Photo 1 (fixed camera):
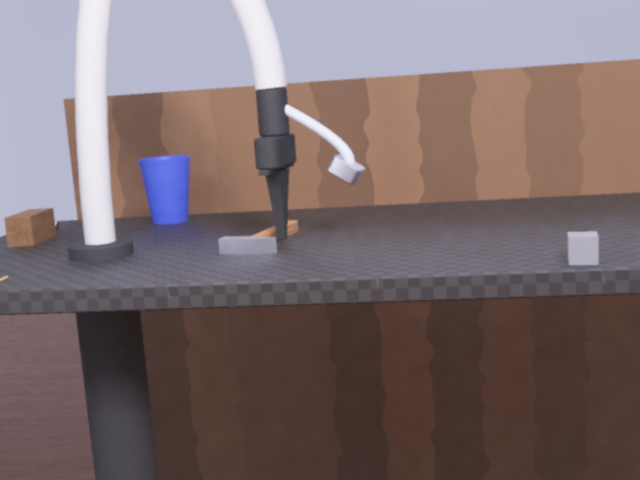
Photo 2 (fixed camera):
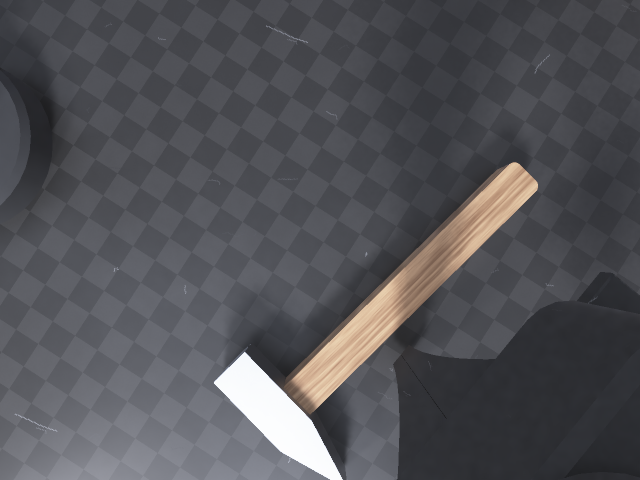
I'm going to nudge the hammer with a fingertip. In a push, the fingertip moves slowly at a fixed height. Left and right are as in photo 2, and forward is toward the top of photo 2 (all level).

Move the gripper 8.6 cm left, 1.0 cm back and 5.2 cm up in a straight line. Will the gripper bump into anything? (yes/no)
no
